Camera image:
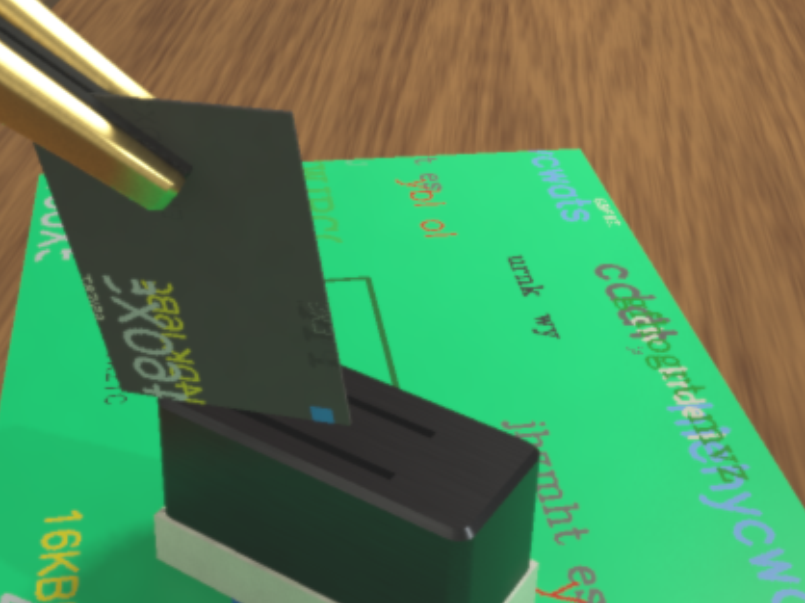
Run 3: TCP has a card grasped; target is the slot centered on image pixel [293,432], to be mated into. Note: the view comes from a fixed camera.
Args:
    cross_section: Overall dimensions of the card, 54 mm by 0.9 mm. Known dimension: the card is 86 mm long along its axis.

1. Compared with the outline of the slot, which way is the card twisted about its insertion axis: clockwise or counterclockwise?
It's twisted counterclockwise.
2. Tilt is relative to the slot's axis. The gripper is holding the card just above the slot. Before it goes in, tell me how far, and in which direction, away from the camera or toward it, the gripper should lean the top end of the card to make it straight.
12 degrees, away from the camera
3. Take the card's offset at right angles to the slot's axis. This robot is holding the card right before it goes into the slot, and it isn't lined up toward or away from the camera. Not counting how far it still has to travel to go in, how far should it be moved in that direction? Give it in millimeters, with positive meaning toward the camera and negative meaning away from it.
-13 mm
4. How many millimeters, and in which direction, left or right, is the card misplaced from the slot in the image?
13 mm, left
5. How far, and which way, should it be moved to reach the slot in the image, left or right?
13 mm right
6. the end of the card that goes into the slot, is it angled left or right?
right
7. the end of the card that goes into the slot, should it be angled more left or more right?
left
